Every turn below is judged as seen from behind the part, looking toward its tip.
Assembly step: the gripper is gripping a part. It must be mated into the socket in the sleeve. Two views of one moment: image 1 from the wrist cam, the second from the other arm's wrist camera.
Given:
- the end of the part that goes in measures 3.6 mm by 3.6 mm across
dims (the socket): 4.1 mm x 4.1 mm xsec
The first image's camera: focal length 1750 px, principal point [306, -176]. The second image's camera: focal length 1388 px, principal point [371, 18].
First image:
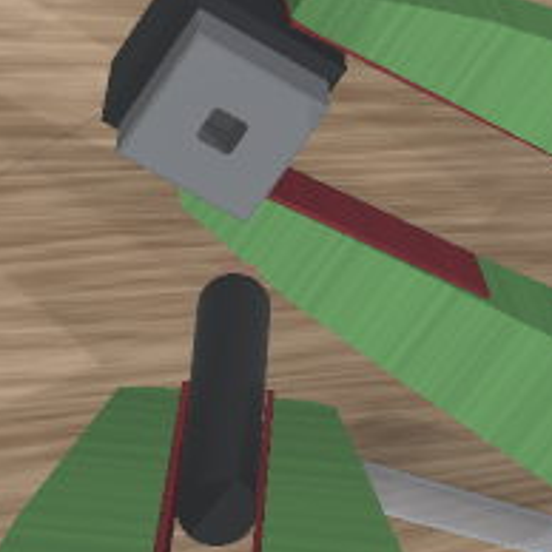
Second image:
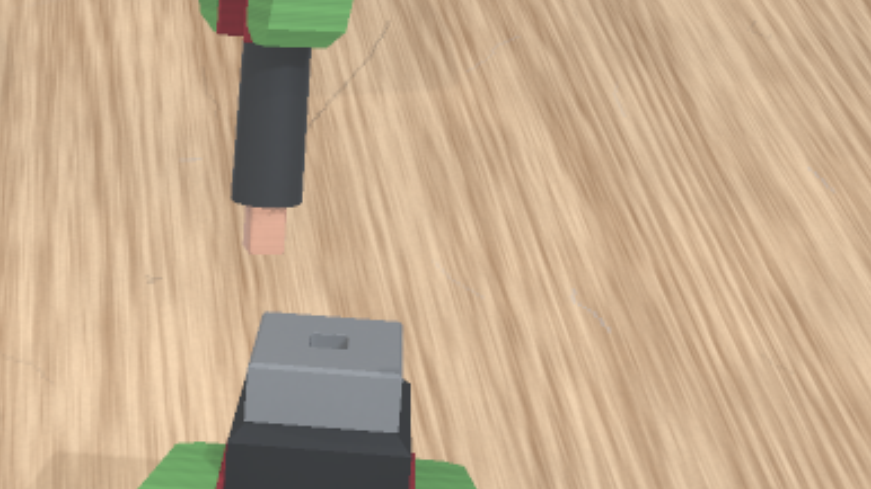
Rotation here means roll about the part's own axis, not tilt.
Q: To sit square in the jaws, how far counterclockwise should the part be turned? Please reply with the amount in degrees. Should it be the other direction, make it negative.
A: 9.7
